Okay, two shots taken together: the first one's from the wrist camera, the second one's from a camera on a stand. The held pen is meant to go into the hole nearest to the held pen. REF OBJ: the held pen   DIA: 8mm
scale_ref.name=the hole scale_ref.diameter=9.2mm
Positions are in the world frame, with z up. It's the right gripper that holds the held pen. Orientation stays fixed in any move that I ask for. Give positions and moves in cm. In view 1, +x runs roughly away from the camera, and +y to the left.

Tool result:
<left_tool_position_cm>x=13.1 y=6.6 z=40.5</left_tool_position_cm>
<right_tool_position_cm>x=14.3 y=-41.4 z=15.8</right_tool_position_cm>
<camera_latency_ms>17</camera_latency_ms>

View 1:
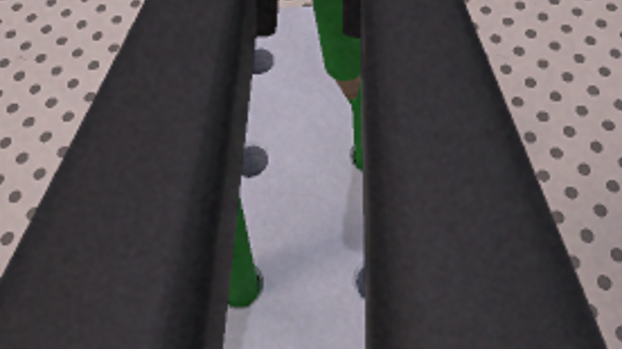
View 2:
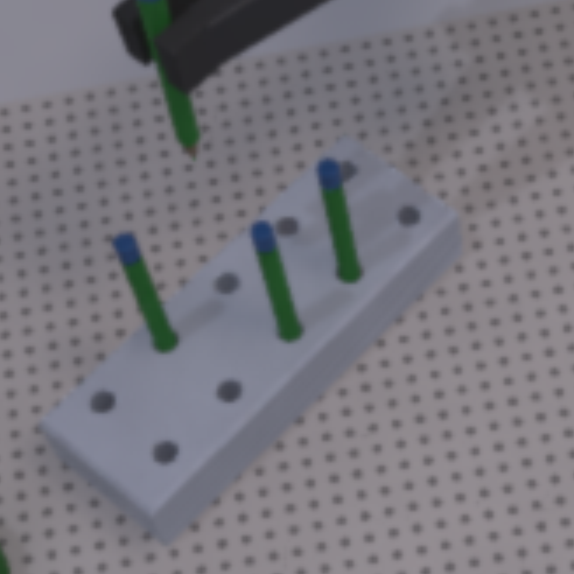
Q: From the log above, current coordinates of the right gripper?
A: x=14.3 y=-41.4 z=15.8
